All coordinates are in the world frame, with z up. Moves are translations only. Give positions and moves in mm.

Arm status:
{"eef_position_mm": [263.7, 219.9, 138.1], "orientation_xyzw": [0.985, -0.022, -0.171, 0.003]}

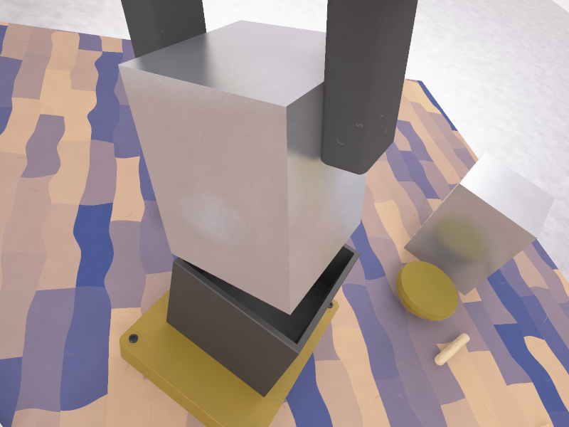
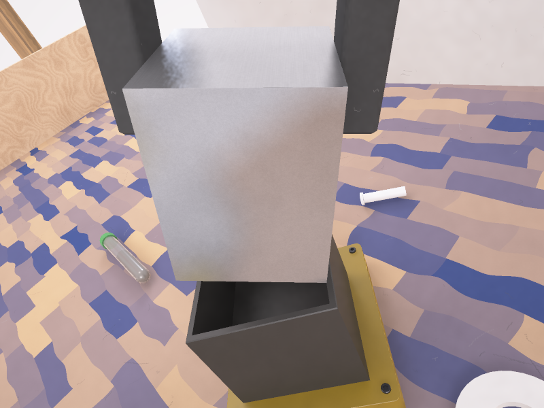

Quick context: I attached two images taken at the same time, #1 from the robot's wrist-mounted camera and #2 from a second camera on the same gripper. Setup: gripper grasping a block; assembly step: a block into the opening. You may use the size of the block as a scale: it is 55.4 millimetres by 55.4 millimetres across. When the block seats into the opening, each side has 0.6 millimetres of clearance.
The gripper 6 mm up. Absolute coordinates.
[263.7, 219.9, 144.1]

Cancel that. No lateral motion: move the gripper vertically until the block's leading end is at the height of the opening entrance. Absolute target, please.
[263.7, 219.9, 123.0]
